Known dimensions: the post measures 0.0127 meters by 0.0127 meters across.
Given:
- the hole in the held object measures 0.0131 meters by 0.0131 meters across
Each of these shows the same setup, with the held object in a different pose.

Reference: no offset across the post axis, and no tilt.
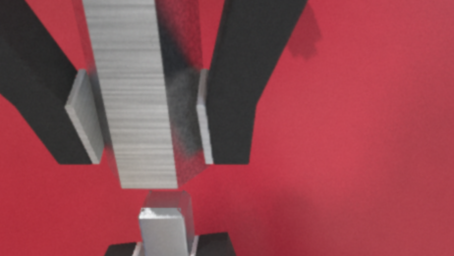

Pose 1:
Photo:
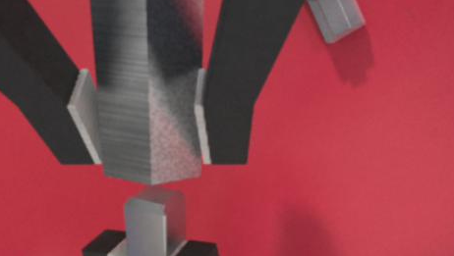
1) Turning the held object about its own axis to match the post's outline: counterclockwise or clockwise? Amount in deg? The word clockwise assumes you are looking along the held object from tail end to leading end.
counterclockwise, 3°
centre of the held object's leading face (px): (154, 168)
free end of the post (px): (155, 193)

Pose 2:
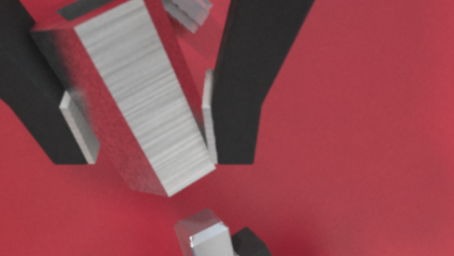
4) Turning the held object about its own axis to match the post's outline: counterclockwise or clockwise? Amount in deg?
counterclockwise, 1°
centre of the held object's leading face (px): (175, 163)
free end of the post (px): (199, 221)

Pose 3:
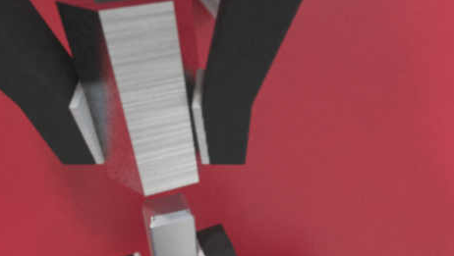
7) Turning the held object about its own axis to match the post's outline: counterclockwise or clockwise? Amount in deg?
clockwise, 1°
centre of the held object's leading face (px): (161, 165)
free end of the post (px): (166, 204)

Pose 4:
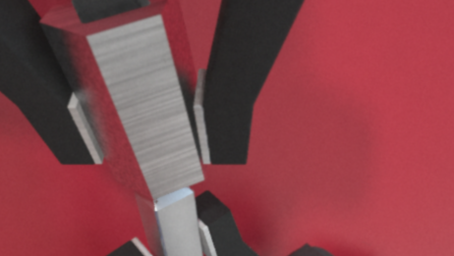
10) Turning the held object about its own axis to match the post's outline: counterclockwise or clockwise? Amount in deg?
counterclockwise, 14°
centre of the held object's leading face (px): (165, 163)
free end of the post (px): (162, 184)

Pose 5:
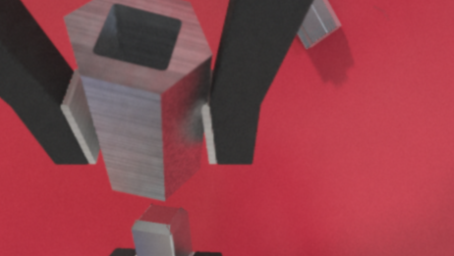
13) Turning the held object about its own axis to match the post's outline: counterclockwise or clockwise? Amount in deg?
clockwise, 8°
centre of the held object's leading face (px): (150, 158)
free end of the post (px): (159, 214)

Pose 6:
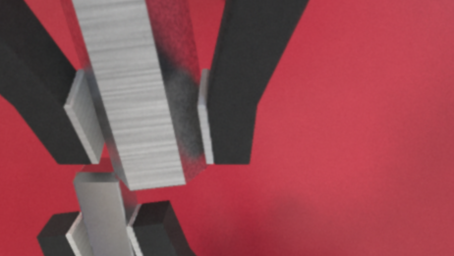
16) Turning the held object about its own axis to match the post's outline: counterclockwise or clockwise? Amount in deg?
clockwise, 3°
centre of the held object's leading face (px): (165, 166)
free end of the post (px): (100, 164)
